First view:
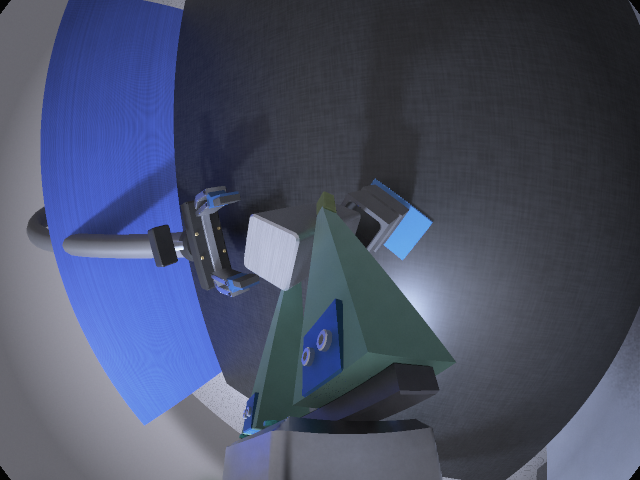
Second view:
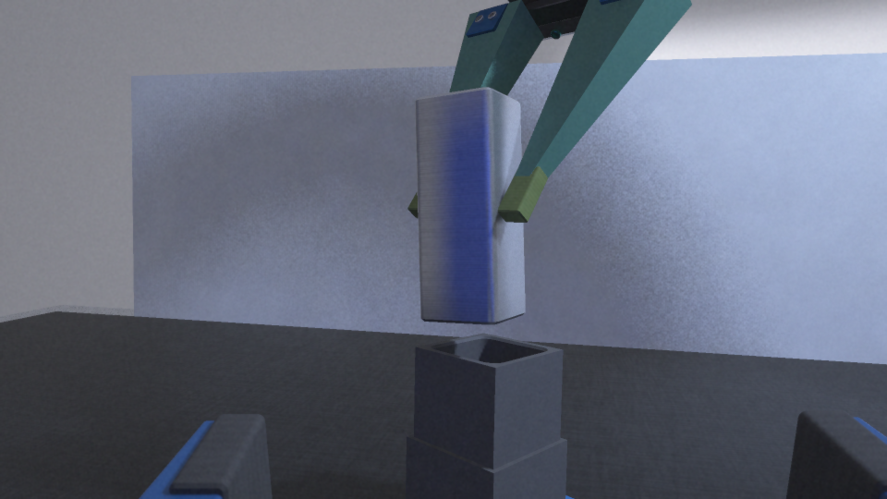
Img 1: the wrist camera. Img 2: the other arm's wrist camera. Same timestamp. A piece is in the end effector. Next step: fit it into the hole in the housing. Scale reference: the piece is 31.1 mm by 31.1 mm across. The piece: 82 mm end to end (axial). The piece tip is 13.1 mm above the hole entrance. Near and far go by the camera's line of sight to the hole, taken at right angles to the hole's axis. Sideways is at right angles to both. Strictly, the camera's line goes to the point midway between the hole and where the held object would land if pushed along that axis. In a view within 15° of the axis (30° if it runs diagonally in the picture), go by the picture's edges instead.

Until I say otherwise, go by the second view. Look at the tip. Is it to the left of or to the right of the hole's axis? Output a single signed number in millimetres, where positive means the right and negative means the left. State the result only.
-6

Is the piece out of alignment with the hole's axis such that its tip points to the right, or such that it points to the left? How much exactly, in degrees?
right, 3°

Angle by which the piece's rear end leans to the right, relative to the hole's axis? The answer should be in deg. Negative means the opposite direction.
-3

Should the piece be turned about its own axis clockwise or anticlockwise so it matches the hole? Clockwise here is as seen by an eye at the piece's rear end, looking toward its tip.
clockwise

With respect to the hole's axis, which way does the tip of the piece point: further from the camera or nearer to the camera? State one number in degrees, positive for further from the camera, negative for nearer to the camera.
-3

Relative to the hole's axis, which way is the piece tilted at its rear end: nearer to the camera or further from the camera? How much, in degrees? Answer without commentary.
further, 3°

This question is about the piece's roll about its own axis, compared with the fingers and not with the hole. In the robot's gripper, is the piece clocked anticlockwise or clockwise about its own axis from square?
anticlockwise

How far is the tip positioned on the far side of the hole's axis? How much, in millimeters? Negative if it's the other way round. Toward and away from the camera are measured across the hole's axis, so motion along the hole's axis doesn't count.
-8

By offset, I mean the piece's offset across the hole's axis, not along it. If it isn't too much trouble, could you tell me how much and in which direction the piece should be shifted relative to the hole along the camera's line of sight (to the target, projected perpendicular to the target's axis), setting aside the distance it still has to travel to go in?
8 mm away from the camera

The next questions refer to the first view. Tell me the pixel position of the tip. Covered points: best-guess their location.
[338, 225]

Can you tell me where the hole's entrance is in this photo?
[354, 228]

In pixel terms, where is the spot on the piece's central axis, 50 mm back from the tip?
[302, 239]

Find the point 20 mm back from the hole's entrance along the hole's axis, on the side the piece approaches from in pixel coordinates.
[343, 234]

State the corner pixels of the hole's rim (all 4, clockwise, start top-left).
[348, 199], [382, 225], [360, 256], [329, 231]

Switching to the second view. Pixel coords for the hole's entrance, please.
[489, 348]

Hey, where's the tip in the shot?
[474, 317]

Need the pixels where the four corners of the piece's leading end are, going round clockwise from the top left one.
[421, 321], [457, 311], [524, 314], [493, 325]

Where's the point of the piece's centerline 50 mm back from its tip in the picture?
[470, 184]

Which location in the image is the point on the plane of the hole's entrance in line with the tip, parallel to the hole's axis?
[473, 352]

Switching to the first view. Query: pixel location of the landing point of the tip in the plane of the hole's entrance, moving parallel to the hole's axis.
[345, 221]
